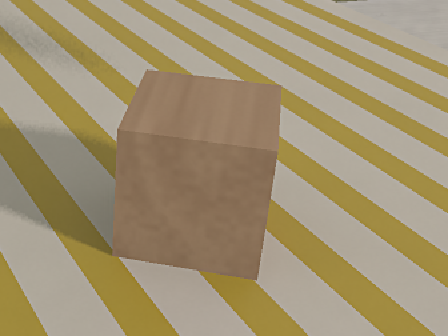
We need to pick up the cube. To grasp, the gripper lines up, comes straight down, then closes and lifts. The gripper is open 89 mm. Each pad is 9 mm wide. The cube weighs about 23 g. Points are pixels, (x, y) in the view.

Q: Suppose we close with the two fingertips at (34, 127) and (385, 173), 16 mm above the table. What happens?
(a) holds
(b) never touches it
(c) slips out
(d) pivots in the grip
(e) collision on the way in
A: a
